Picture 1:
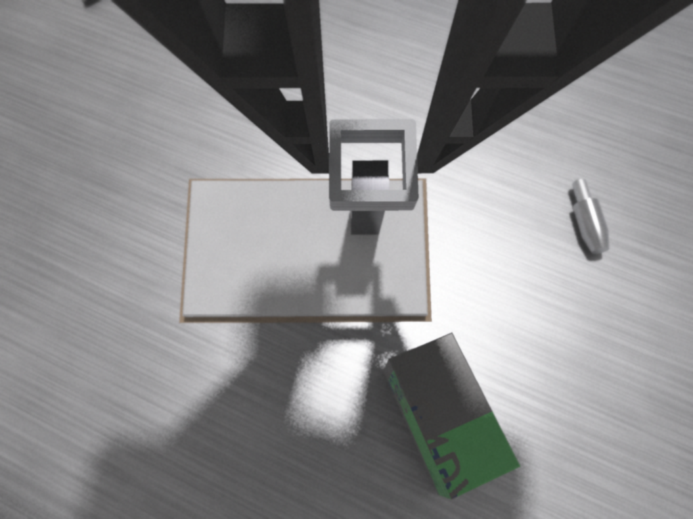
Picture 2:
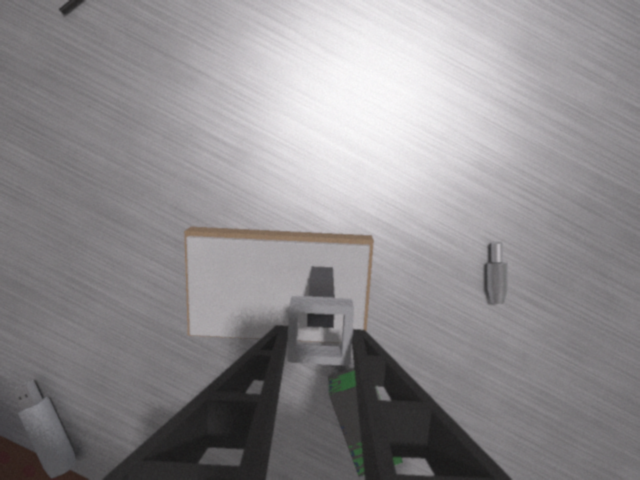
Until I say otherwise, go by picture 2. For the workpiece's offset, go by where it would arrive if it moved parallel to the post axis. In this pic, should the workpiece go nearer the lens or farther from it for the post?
Nearer

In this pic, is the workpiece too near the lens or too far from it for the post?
Too far
